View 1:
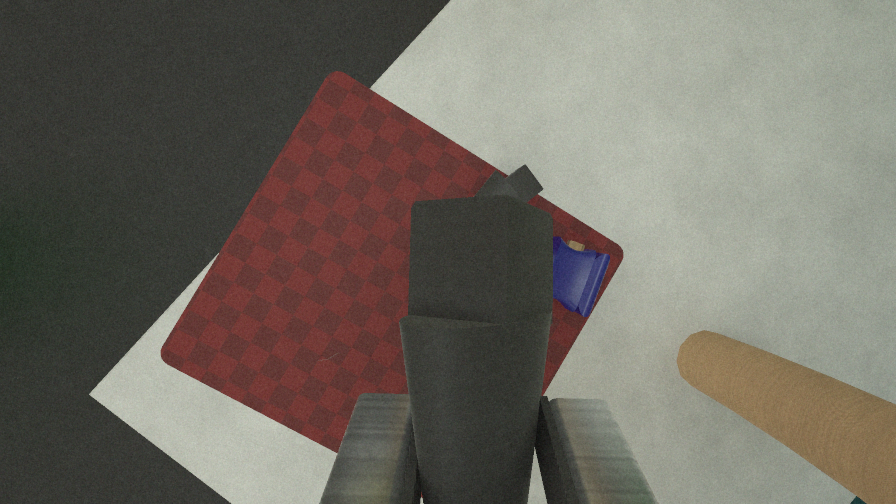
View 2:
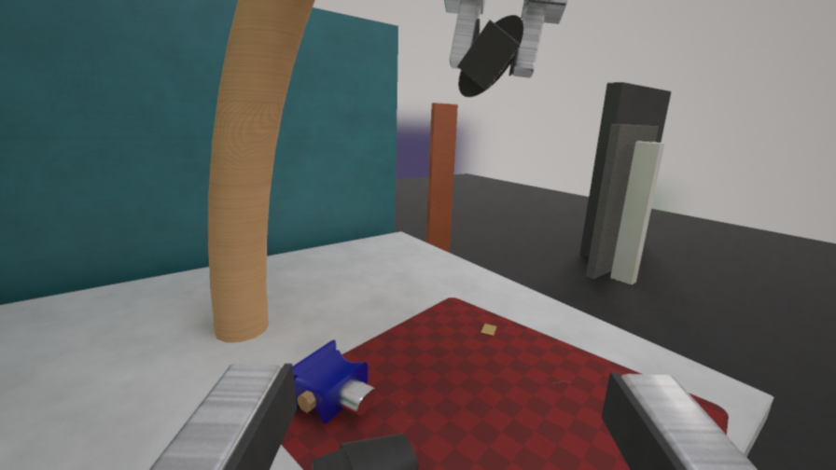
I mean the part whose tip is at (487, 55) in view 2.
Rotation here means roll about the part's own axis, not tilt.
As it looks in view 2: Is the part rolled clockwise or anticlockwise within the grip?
Clockwise

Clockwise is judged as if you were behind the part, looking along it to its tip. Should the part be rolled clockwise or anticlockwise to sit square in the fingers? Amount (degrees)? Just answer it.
29° clockwise
